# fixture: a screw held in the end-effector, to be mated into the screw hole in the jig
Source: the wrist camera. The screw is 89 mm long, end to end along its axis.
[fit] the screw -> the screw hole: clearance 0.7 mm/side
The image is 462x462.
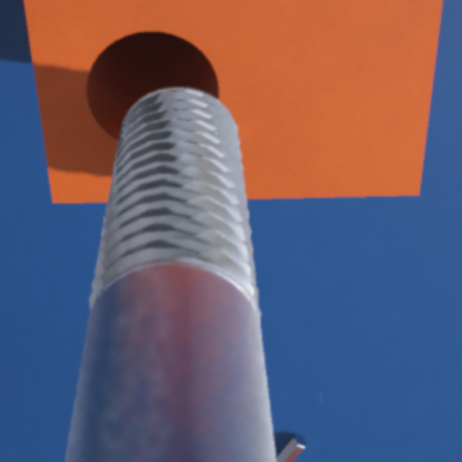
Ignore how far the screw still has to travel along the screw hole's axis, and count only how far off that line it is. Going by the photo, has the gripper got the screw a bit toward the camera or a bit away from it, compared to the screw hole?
A bit away from the camera, 8 mm.
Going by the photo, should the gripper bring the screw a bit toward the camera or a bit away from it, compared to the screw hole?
A bit toward the camera, 8 mm.
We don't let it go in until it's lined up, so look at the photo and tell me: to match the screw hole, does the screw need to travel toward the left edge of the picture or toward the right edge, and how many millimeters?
Toward the left edge, 5 mm
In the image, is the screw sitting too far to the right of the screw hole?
Yes
